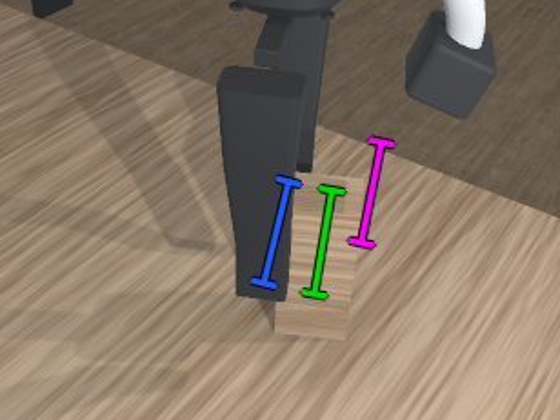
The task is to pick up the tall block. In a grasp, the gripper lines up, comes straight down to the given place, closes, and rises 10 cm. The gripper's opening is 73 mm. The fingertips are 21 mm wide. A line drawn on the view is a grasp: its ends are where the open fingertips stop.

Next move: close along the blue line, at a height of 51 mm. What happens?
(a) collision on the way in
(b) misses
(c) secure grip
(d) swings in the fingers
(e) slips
c
